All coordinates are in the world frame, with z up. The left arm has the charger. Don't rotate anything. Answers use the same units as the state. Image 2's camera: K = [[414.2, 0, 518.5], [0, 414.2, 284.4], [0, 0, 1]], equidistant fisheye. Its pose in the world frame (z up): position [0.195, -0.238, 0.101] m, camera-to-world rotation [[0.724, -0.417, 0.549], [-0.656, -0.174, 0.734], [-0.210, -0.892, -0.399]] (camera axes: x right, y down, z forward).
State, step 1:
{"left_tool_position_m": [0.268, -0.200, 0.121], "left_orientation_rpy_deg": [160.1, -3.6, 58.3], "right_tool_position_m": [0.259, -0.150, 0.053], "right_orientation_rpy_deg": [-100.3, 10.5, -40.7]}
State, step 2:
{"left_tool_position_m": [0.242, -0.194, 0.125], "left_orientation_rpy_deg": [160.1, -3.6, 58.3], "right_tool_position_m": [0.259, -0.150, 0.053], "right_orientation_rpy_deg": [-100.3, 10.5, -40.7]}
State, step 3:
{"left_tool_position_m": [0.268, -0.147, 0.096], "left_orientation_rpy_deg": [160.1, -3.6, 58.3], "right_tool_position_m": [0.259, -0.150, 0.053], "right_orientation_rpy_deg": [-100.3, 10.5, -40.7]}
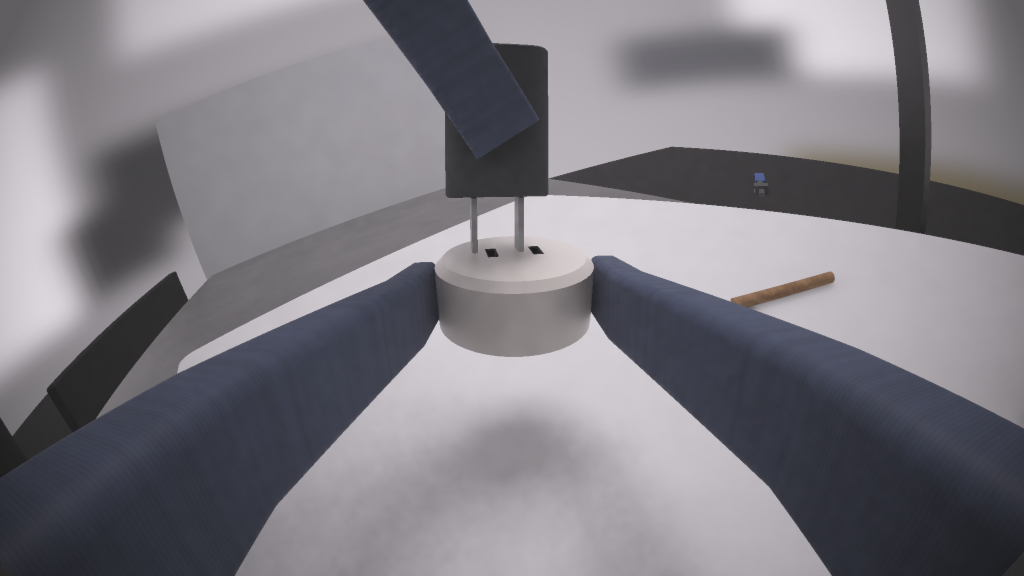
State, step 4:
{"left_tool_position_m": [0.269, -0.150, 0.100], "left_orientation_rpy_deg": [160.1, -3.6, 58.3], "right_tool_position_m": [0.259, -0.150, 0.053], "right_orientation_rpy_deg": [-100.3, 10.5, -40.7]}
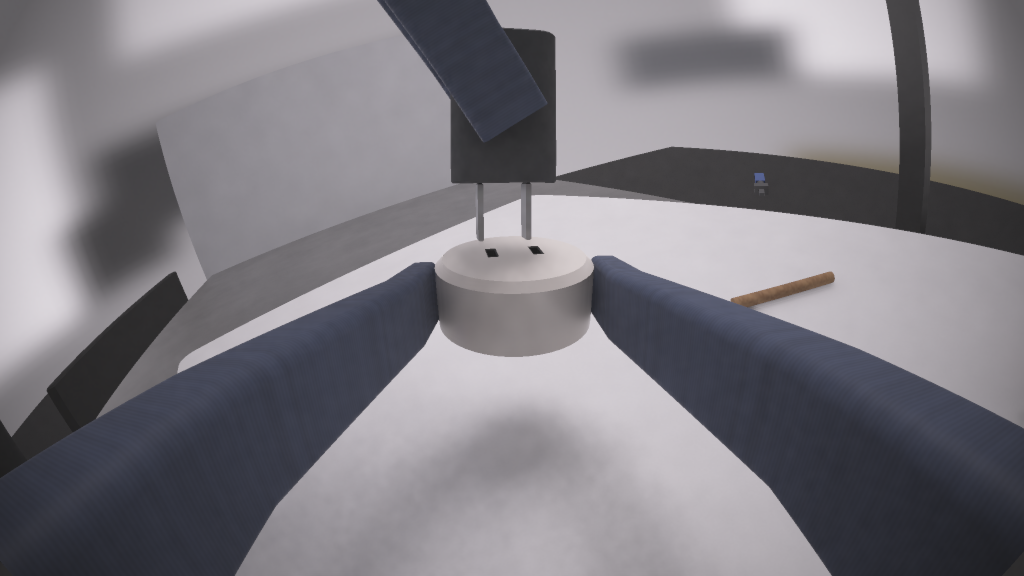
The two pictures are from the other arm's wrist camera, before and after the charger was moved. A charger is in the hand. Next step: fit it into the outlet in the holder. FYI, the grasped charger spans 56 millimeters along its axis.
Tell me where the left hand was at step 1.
[0.268, -0.200, 0.121]

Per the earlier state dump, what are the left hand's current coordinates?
[0.269, -0.150, 0.100]
